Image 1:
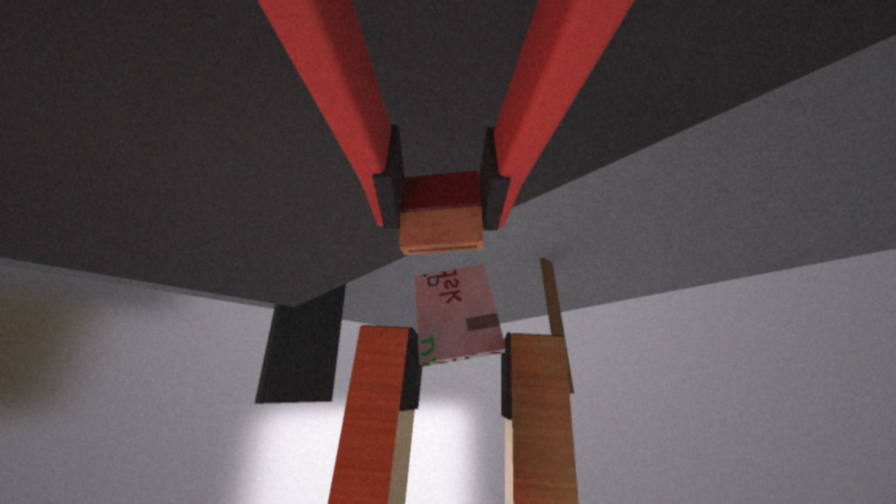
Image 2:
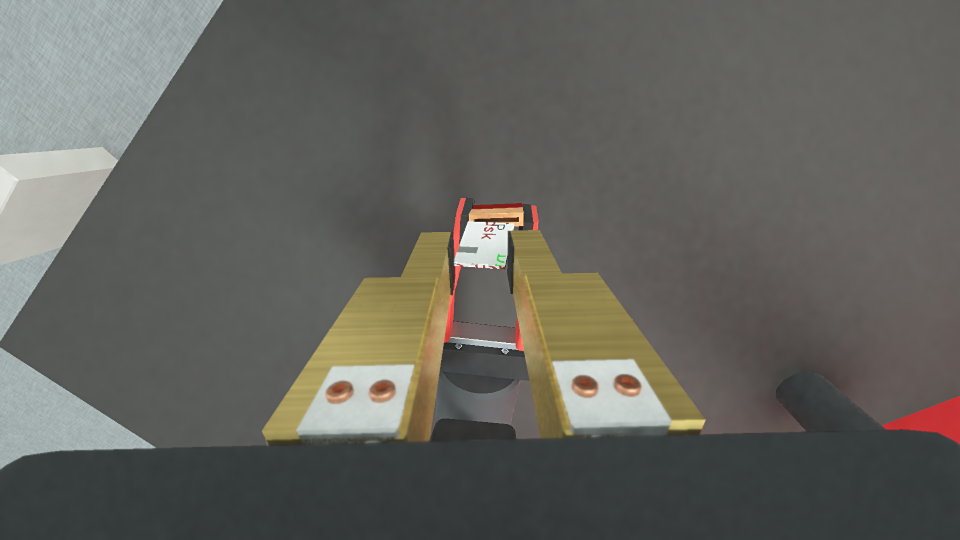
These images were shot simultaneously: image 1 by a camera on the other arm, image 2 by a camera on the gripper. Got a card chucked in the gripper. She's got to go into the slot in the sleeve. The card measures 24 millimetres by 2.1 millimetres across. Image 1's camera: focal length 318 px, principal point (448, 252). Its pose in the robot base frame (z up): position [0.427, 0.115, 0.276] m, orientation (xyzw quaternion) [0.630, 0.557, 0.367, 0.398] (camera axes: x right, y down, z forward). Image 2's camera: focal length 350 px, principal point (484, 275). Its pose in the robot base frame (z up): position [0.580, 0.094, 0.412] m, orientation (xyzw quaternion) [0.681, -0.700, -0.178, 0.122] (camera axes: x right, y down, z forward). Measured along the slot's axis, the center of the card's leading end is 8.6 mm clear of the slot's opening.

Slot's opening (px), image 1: (442, 249)
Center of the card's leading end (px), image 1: (449, 271)
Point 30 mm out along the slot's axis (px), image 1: (444, 335)
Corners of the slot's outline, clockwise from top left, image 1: (407, 250), (476, 245), (477, 247), (409, 252)
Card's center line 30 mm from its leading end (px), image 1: (462, 351)
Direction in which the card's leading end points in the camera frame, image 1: [-0.11, -0.70, 0.71]
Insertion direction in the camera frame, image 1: [-0.03, -0.93, 0.36]
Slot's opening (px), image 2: (496, 220)
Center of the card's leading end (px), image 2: (491, 223)
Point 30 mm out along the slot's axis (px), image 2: (493, 234)
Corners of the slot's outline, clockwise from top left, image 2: (473, 218), (518, 217), (519, 221), (473, 223)
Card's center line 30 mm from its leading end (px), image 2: (479, 263)
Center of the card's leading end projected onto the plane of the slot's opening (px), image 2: (491, 220)
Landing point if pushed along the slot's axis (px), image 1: (448, 248)
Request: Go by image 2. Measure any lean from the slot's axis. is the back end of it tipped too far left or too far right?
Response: left
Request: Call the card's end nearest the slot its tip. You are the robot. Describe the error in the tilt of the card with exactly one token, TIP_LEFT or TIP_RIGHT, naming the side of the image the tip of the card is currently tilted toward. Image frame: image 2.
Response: TIP_RIGHT
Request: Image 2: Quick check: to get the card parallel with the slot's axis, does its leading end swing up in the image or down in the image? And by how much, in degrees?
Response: Down, 23 degrees
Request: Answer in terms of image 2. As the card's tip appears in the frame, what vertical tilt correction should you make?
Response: Tip tilted down
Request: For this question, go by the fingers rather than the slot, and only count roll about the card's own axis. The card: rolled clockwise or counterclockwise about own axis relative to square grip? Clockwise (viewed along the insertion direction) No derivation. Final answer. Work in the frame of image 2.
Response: Counterclockwise
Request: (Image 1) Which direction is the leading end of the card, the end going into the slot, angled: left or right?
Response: left
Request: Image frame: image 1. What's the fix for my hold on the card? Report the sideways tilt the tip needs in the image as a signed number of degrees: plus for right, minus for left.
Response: 5°
